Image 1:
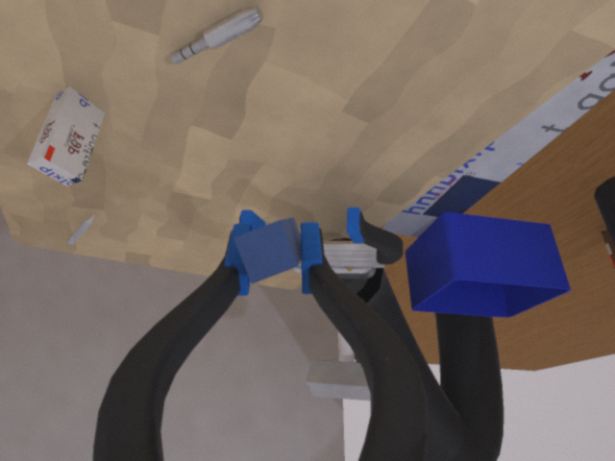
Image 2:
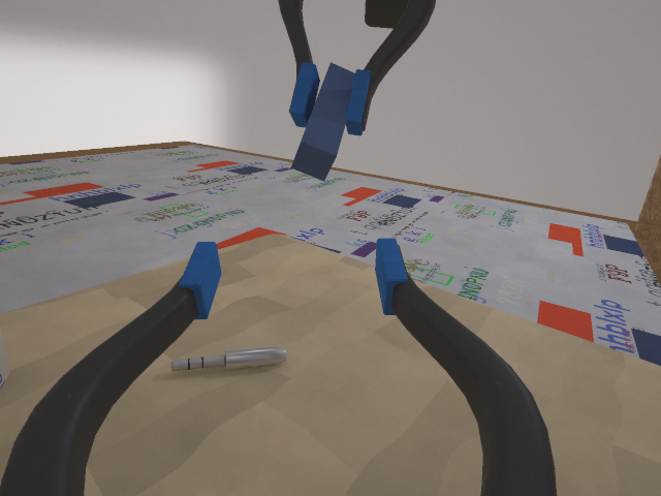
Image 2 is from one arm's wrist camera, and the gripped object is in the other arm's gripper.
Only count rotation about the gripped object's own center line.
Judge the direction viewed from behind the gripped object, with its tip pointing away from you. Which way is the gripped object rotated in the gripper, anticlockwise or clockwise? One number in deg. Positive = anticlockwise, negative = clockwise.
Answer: +20
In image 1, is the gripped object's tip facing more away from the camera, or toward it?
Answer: Away
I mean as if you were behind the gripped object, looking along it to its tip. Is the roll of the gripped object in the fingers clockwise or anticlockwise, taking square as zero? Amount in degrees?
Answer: Anticlockwise, 20°
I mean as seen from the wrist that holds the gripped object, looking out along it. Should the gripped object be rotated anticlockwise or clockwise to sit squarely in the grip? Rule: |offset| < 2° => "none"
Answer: Clockwise
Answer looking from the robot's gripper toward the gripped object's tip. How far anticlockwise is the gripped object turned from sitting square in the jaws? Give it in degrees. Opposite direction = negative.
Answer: +20
